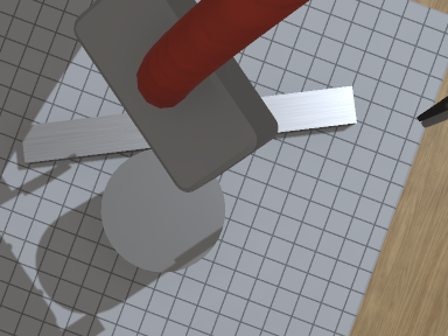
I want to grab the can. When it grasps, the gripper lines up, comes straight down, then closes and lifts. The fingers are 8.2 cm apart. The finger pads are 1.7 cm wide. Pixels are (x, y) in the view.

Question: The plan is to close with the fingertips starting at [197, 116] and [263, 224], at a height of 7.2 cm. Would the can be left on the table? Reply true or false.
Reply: true
